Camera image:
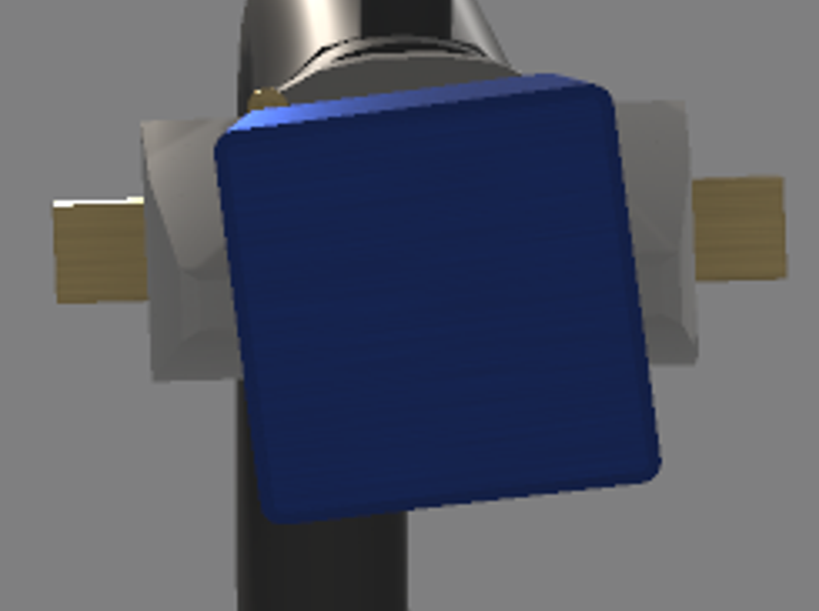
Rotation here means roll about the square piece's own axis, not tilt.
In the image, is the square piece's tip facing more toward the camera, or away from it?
Toward
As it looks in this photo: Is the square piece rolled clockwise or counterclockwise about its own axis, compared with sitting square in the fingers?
Counterclockwise
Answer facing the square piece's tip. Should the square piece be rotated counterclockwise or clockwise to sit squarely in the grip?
Clockwise
